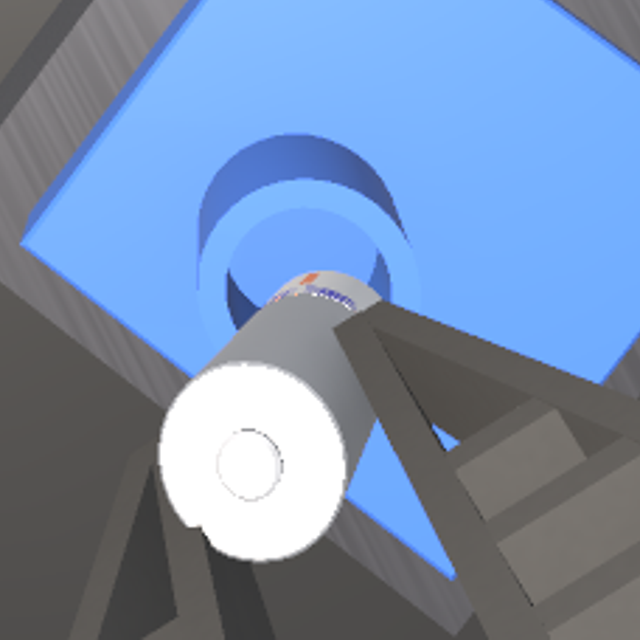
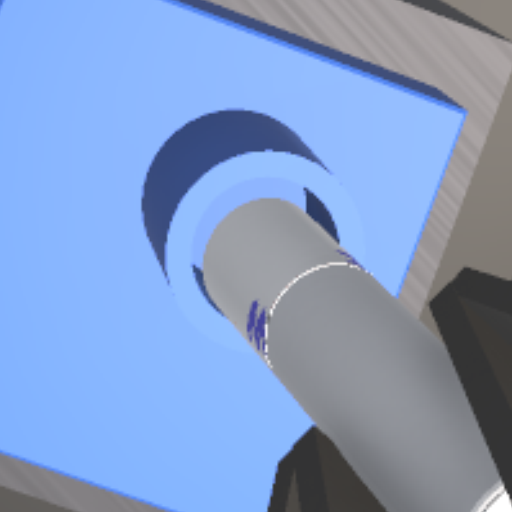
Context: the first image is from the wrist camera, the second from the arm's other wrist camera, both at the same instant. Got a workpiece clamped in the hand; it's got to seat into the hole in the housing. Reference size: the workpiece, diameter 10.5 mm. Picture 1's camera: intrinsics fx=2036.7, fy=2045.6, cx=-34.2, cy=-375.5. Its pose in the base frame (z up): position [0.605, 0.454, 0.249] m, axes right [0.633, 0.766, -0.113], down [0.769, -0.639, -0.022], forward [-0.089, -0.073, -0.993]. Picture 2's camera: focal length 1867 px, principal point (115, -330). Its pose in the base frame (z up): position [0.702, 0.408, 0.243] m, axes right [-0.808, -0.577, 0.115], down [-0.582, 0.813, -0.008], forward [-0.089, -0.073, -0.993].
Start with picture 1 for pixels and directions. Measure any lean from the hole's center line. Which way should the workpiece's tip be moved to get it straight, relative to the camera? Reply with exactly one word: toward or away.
toward
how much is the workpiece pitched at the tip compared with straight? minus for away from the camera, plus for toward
-11°
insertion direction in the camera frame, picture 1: [0.11, 0.02, 0.99]
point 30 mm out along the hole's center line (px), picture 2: (349, 381)
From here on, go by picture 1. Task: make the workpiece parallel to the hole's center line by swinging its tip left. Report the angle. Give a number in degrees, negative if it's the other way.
+7
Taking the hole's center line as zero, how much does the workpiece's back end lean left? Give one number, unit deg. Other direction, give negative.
+7
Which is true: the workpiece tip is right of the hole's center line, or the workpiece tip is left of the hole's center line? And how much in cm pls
right, 0.09 cm
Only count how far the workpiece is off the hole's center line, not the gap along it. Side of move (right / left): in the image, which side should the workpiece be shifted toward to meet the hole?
Left
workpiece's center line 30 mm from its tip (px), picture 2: (428, 436)
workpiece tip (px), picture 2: (260, 257)
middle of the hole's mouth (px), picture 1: (308, 290)
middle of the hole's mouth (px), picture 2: (265, 252)
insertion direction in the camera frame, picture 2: [-0.12, 0.01, 0.99]
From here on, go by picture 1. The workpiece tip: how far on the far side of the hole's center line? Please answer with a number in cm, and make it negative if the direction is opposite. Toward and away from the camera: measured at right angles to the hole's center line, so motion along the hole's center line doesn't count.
+0.21
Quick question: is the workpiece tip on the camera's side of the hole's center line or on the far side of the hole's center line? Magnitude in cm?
far side, 0.21 cm
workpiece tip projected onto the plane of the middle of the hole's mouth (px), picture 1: (324, 316)
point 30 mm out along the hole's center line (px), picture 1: (333, 431)
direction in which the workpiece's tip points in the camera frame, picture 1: [0.27, 0.18, 0.95]
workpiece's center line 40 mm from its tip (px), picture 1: (260, 447)
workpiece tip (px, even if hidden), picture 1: (329, 342)
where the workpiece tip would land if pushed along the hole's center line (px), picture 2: (246, 235)
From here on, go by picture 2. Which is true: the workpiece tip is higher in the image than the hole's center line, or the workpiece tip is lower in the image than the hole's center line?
higher
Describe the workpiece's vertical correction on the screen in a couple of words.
Move it down
